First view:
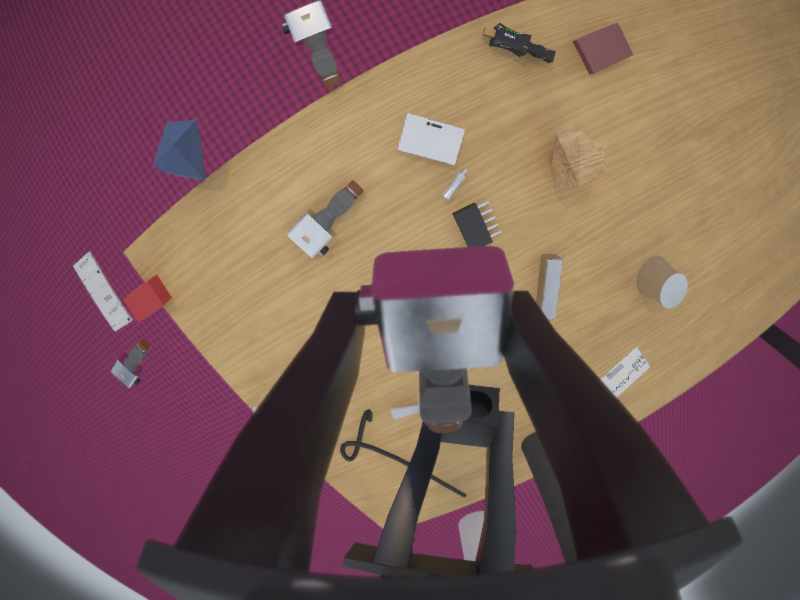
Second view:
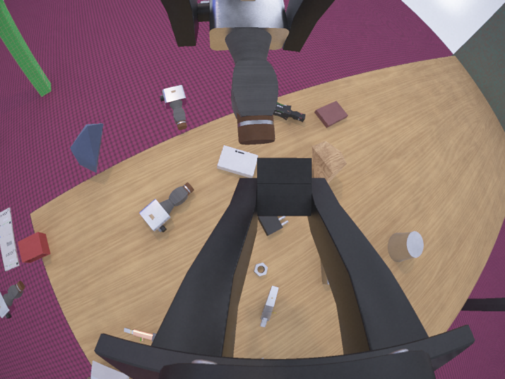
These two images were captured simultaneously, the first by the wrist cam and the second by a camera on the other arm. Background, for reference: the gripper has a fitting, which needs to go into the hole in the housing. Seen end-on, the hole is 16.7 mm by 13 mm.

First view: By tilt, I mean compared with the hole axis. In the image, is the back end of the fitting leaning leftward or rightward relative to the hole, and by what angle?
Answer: Leftward, 4°

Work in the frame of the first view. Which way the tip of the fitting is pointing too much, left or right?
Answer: It points too much to the right.

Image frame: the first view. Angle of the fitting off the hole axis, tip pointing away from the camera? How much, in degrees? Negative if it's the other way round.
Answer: -1

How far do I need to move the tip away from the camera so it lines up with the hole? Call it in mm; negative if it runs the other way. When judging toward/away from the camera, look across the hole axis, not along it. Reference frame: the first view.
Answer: 13.7

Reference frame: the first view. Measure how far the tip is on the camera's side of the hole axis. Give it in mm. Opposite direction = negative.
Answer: 13.7

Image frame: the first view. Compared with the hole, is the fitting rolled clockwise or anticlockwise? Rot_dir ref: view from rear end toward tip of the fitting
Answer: Anticlockwise

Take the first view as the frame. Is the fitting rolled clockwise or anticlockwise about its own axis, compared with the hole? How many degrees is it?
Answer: Anticlockwise, 10°

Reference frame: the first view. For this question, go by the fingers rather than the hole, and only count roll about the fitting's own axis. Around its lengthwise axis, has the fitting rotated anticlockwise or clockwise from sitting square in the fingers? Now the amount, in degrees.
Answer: 0°
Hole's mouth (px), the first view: [473, 403]
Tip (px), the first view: [444, 421]
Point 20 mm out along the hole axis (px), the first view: [479, 378]
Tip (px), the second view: [257, 142]
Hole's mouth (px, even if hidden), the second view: [283, 159]
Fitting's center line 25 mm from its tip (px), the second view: [252, 83]
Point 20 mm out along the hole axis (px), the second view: [282, 115]
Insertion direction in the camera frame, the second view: [0.00, 1.00, 0.06]
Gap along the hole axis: 5.8 mm
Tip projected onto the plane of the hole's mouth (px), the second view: [257, 157]
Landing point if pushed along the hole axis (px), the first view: [443, 427]

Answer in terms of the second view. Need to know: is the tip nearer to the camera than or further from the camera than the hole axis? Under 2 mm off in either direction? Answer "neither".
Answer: Nearer
